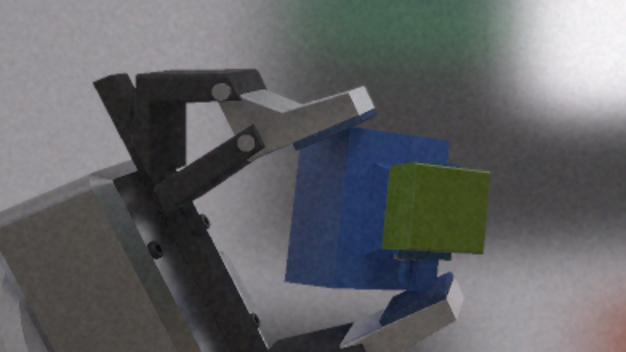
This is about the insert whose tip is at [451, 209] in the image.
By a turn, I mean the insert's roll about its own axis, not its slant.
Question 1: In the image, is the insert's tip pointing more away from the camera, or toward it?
Toward
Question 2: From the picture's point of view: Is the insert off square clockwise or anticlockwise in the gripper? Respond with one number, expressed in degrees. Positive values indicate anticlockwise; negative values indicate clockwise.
-31
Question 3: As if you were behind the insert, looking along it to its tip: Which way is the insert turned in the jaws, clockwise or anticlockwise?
Anticlockwise
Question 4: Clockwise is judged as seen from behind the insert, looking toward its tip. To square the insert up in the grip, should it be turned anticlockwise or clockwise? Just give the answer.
Clockwise
